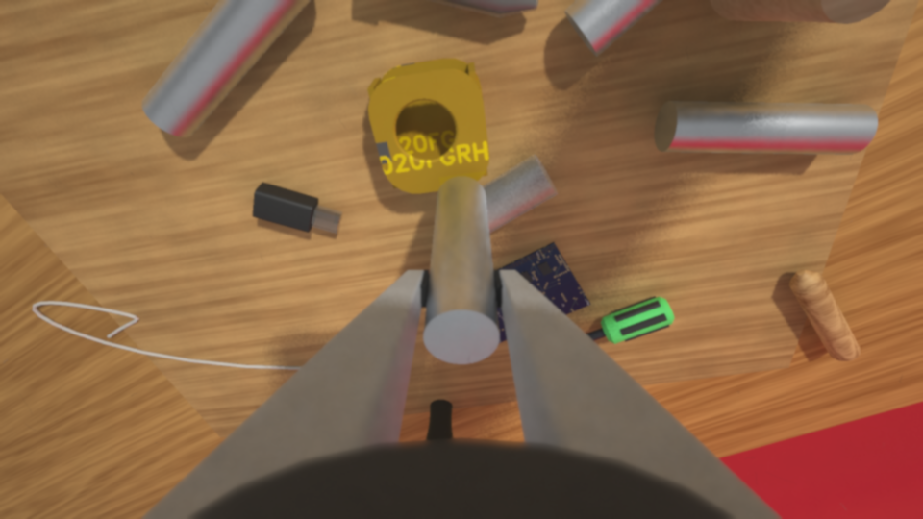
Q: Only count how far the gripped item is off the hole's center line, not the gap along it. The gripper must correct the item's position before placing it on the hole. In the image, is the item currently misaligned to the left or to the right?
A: To the right
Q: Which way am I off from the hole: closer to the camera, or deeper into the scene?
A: Deeper into the scene.
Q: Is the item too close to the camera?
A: No.
